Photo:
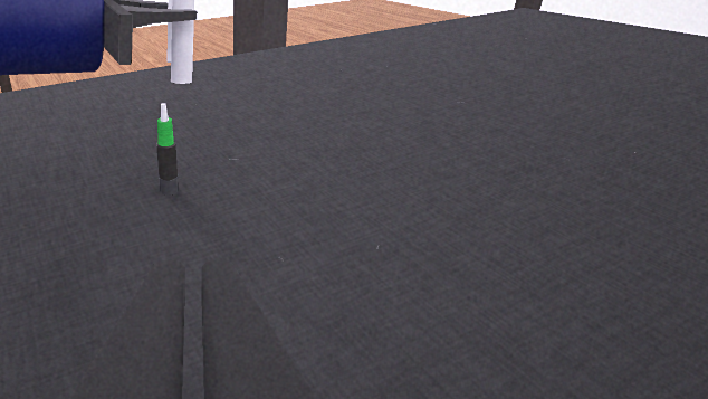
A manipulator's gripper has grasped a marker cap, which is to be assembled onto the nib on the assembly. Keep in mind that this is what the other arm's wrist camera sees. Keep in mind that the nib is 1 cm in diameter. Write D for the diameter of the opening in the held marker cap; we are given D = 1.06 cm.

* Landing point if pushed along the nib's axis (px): (182, 100)
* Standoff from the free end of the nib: 11.9 mm
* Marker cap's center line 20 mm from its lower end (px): (182, 48)
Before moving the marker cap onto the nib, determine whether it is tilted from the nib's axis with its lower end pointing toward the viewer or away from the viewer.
Toward
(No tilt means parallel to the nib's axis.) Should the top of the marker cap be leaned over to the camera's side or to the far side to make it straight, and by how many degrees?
To the camera's side, 7 degrees.
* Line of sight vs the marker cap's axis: 79°
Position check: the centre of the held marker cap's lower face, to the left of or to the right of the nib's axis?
Right
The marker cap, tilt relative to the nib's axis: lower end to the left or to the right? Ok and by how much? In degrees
4° left
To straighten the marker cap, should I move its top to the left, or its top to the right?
Top to the left
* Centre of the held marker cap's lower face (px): (181, 81)
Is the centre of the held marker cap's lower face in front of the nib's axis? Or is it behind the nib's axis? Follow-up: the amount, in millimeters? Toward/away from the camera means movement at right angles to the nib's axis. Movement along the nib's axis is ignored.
4.3 mm behind
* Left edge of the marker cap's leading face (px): (170, 81)
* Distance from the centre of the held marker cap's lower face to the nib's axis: 12.3 mm
